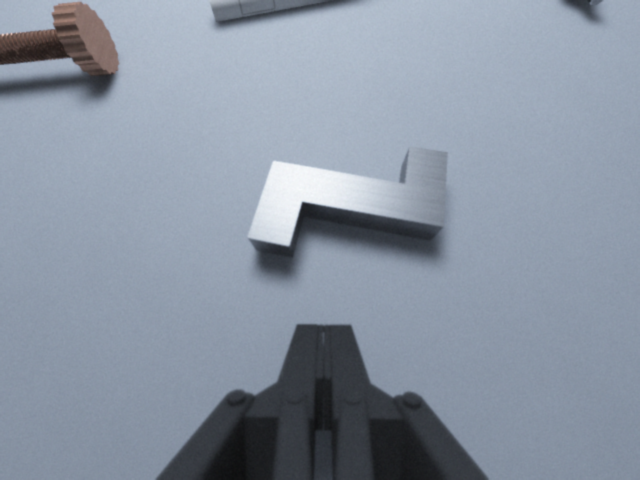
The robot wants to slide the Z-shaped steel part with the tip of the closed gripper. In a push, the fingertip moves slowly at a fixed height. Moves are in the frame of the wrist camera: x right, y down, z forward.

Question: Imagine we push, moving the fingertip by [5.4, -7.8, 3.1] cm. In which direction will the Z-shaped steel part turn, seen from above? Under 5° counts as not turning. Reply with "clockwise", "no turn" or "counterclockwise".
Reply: counterclockwise
